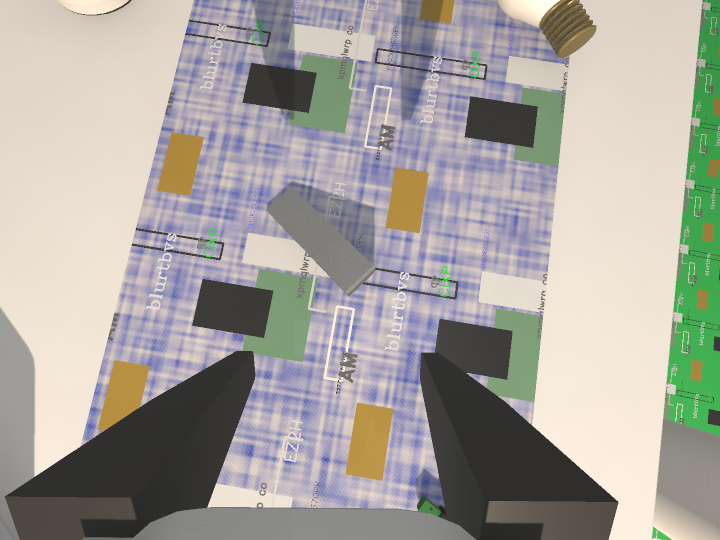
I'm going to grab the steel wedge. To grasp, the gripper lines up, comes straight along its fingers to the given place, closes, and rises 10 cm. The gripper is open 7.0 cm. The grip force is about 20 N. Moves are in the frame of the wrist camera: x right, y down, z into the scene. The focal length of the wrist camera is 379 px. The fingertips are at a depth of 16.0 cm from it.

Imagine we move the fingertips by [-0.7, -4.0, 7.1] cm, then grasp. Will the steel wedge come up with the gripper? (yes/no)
no

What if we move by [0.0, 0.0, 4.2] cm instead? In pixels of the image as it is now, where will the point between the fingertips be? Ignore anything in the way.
[342, 344]

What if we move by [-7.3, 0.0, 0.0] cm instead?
[163, 364]

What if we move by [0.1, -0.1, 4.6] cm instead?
[344, 341]

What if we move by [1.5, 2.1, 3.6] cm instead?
[371, 387]

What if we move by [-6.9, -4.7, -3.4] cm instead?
[122, 248]

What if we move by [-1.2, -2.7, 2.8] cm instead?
[316, 295]

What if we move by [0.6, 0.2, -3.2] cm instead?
[348, 392]

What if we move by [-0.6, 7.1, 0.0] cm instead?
[323, 534]
